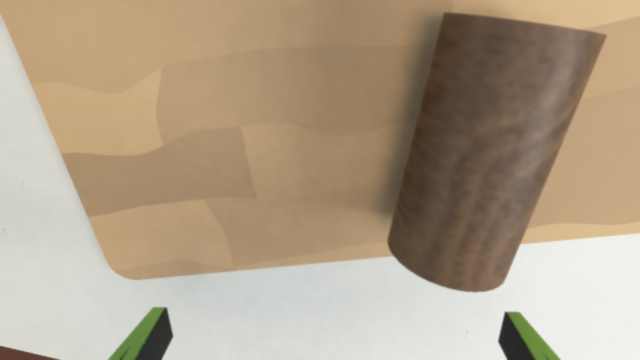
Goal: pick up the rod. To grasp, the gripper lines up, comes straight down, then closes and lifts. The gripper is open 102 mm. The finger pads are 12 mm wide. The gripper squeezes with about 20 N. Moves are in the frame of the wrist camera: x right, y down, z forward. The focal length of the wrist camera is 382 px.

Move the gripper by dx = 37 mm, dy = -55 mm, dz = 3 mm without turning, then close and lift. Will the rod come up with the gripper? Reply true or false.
true

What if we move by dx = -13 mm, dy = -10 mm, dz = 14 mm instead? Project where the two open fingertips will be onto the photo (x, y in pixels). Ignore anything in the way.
(148, 279) and (442, 282)

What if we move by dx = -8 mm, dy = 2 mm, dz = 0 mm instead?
(144, 326) and (474, 331)
